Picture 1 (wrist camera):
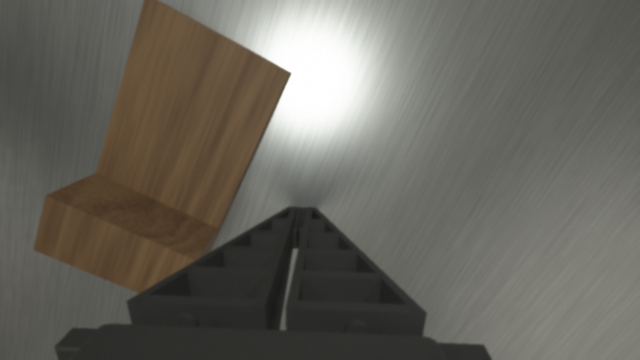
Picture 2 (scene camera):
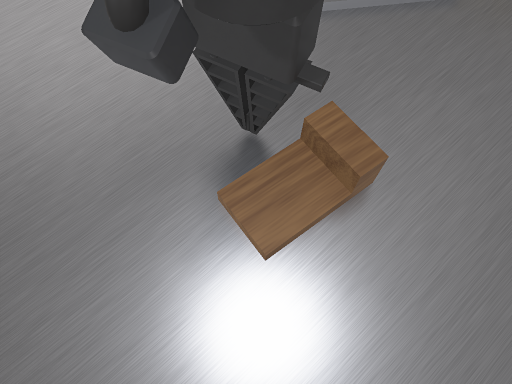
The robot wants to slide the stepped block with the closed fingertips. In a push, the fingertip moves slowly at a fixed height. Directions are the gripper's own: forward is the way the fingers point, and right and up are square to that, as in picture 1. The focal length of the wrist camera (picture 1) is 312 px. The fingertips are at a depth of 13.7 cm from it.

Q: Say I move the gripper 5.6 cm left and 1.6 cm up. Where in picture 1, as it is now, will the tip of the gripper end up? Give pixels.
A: [170, 177]

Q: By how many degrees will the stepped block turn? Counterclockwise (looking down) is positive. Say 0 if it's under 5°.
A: 0
